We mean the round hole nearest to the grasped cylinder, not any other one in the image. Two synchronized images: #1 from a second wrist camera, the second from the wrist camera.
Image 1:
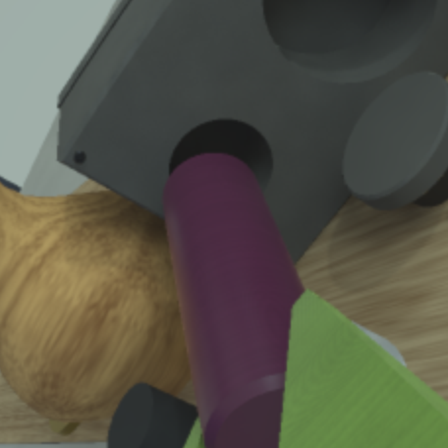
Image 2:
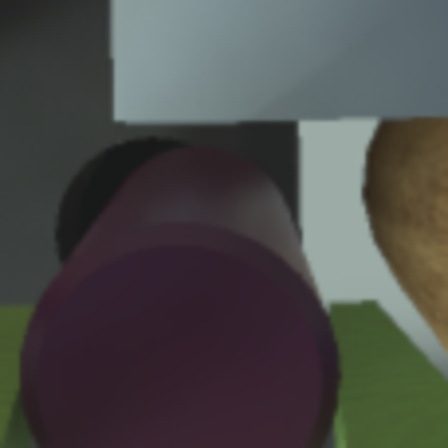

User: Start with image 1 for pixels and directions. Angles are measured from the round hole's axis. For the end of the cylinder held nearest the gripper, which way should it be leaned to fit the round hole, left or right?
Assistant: right

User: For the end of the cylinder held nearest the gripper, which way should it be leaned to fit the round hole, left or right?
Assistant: right

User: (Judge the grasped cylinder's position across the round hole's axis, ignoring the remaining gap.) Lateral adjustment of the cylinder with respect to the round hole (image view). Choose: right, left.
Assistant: Right

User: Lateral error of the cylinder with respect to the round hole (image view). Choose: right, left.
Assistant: Left

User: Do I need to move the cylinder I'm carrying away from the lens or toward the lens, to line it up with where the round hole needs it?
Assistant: I need to move it toward the lens.
